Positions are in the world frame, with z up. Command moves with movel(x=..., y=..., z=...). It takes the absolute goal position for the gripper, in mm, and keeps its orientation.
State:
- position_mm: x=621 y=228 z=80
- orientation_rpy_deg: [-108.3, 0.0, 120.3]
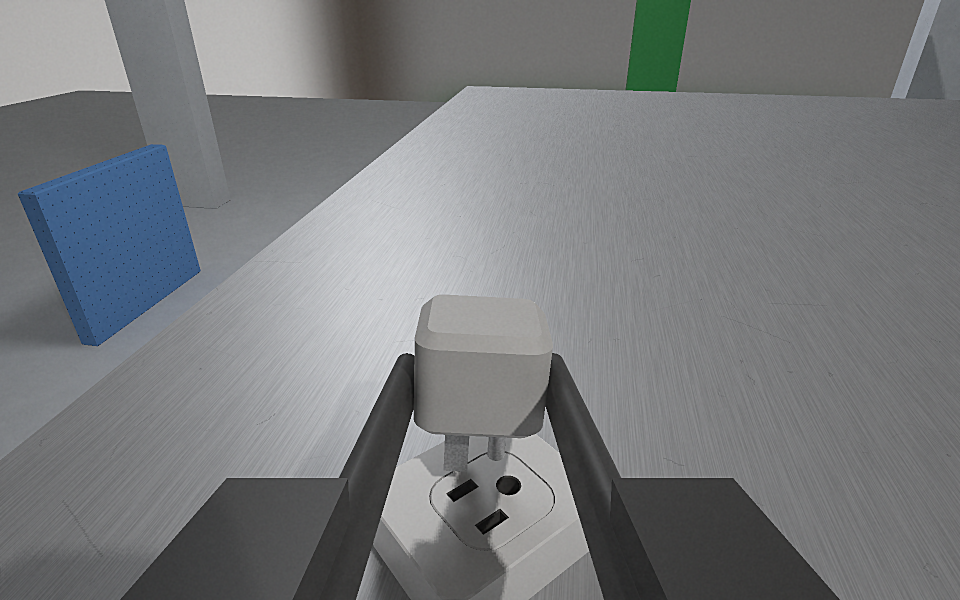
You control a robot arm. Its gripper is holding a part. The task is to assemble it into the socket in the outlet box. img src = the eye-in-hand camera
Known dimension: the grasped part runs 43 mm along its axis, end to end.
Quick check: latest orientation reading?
[-108.3, 0.0, 120.3]
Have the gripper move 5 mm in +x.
movel(x=626, y=228, z=80)
